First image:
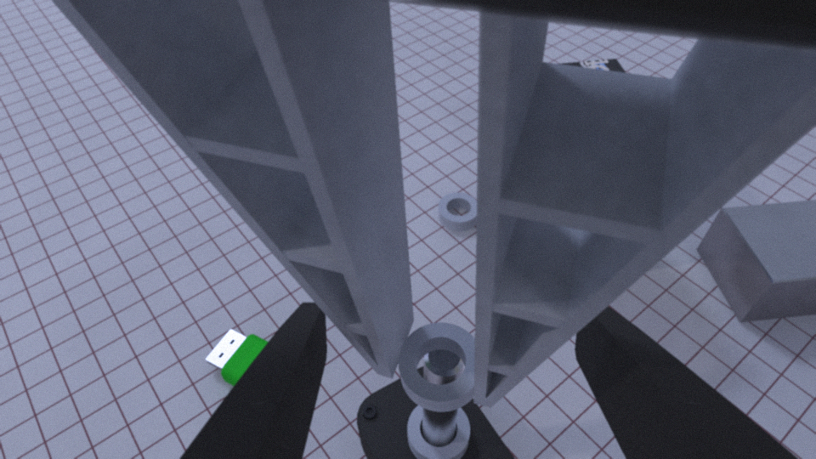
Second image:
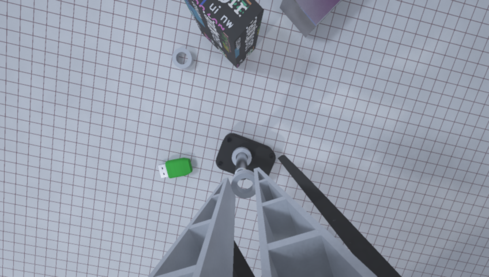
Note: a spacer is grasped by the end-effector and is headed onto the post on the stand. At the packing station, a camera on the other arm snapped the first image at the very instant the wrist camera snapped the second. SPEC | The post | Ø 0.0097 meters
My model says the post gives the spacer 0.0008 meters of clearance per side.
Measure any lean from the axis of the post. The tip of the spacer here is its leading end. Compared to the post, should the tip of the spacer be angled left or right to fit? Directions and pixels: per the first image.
Left.

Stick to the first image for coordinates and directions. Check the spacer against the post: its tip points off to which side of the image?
Right

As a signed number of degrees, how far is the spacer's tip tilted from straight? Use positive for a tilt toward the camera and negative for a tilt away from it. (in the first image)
-3.4°

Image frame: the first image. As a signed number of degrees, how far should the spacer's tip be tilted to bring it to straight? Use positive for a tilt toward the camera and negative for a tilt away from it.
+3.4°

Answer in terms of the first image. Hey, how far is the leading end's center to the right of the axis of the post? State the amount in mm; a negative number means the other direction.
-0.5

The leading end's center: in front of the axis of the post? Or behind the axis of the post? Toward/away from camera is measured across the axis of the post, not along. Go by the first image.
In front
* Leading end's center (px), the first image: [441, 372]
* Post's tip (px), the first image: [444, 355]
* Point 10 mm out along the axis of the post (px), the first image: [446, 334]
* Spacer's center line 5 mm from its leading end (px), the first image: [440, 362]
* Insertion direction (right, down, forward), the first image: [0.01, 0.66, 0.75]
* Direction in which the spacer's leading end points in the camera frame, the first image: [0.07, 0.62, 0.78]
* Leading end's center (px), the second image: [245, 181]
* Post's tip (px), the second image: [241, 174]
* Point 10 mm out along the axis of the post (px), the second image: [241, 179]
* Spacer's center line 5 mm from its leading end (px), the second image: [245, 185]
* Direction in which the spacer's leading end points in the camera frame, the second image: [0.00, -0.24, 0.97]
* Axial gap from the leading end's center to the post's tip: 1.8 mm
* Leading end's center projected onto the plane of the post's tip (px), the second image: [245, 180]
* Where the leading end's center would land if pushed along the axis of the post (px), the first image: [440, 375]
